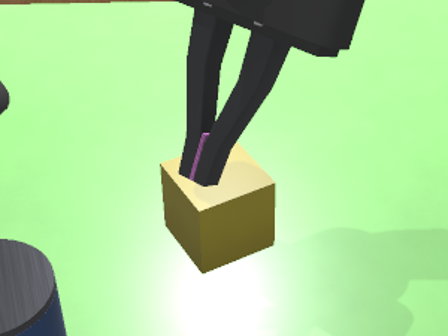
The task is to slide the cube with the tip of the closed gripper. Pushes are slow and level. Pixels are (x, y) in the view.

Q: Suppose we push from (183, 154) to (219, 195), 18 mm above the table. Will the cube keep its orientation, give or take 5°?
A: No.
